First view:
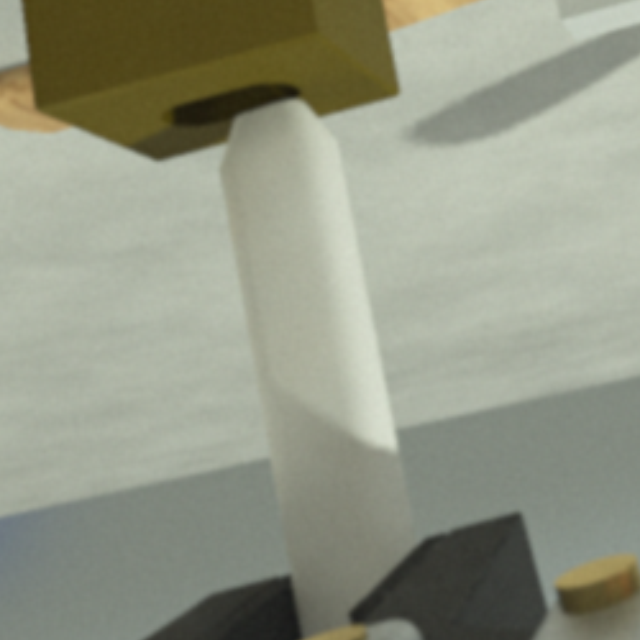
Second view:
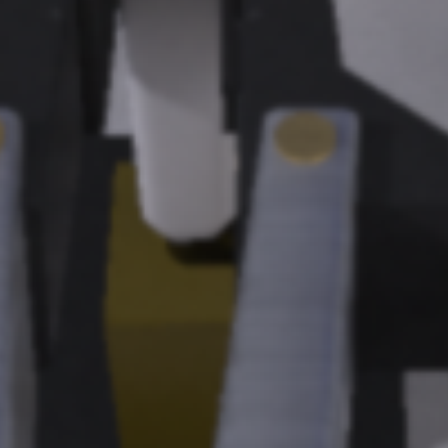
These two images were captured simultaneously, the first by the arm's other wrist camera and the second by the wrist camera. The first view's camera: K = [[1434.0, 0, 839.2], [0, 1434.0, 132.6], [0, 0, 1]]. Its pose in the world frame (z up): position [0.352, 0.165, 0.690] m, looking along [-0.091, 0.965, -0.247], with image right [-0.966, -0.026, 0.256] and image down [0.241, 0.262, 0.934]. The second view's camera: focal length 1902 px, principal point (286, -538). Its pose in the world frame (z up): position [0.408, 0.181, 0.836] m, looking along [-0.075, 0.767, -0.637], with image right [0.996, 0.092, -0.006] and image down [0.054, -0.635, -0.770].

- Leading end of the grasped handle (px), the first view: (270, 111)
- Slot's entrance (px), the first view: (231, 105)
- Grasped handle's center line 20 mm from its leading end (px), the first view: (313, 341)
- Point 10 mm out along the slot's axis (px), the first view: (250, 218)
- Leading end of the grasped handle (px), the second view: (192, 224)
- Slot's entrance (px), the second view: (218, 238)
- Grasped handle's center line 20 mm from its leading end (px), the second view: (183, 116)
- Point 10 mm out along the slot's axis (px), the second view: (215, 188)
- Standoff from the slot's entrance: 1.2 mm
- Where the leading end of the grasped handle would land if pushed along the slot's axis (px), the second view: (192, 230)
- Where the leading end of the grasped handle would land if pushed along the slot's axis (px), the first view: (268, 99)

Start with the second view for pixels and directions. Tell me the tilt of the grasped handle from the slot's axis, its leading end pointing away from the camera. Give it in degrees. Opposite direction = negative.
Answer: -1

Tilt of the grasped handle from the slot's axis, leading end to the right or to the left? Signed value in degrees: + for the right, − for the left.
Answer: 0

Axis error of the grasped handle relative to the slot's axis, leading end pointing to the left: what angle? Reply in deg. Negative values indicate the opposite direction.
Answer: 0

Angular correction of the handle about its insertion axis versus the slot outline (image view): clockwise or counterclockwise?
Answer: clockwise

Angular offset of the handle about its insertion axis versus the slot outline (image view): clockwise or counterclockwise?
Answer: counterclockwise

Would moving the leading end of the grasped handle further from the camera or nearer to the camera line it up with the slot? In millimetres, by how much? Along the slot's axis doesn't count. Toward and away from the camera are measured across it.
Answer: 1.1 mm nearer

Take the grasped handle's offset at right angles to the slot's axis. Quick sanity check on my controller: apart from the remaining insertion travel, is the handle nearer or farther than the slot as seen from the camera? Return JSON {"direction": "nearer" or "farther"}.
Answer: {"direction": "farther"}

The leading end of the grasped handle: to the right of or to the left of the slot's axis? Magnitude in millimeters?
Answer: 2.7 mm left

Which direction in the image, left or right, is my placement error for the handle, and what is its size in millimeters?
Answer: Left, 2.7 mm
